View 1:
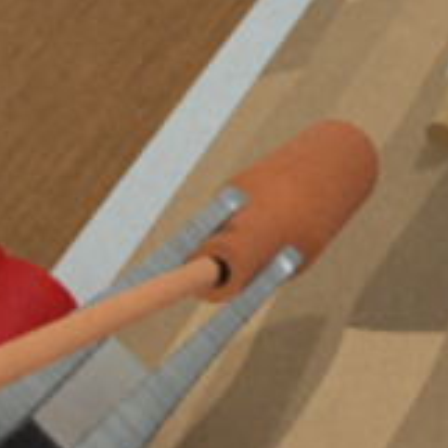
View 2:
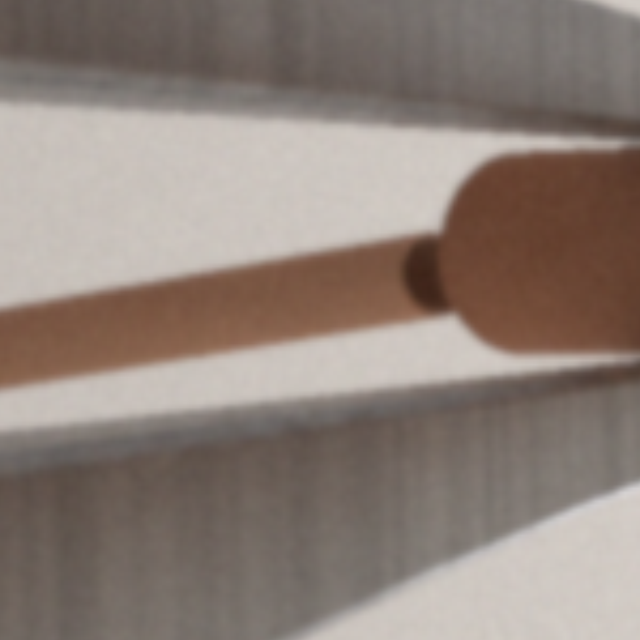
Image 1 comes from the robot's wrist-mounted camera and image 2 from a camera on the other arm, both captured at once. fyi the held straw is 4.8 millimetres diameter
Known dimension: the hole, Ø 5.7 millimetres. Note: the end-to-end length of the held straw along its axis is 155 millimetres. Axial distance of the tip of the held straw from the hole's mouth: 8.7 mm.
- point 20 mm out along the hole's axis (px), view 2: [250, 260]
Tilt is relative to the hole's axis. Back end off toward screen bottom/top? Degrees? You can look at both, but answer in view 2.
Toward screen bottom, 7°
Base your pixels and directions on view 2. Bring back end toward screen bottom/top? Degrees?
Toward screen top, 7°
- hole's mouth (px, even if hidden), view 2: [526, 253]
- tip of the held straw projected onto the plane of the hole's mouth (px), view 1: [218, 260]
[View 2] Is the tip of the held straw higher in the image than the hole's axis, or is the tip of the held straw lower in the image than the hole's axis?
lower
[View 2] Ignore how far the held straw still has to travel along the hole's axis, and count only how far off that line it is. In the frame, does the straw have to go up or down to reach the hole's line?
It has to go up in the frame.
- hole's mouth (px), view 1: [214, 273]
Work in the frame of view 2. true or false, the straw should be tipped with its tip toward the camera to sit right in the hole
true
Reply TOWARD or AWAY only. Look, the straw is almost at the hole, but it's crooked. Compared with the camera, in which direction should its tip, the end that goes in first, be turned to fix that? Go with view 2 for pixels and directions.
TOWARD
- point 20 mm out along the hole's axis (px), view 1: [183, 300]
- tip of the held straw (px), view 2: [434, 274]
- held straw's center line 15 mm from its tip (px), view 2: [222, 311]
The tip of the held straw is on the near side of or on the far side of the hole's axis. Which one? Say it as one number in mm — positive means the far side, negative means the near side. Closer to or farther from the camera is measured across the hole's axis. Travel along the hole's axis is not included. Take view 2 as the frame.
2
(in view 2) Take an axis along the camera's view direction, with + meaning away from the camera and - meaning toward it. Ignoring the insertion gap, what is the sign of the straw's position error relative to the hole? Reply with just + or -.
+
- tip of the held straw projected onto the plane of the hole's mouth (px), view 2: [557, 272]
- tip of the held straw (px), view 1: [205, 271]
